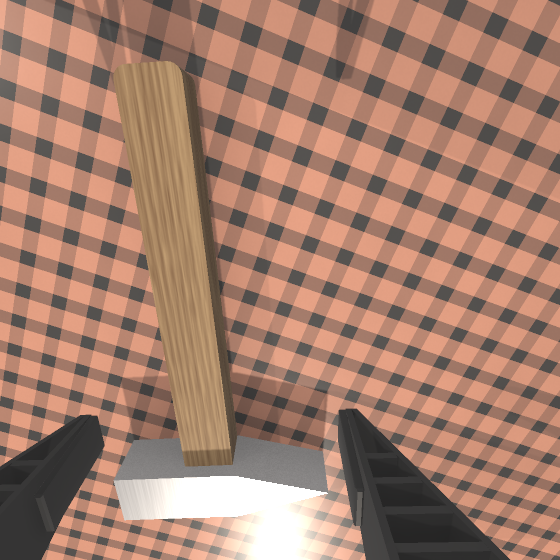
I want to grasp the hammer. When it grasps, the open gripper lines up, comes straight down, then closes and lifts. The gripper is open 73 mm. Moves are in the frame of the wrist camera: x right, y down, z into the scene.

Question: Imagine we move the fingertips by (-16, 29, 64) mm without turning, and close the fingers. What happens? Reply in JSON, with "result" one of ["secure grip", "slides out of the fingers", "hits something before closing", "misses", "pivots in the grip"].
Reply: {"result": "secure grip"}

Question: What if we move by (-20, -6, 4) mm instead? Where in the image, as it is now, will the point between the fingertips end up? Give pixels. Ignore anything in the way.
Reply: (157, 404)

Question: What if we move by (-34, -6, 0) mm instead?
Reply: (108, 409)

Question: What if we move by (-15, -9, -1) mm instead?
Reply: (169, 397)

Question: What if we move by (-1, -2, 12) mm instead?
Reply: (221, 407)

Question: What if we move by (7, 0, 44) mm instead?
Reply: (253, 386)

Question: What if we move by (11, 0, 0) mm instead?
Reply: (255, 427)

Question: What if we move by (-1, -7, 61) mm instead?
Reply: (239, 362)
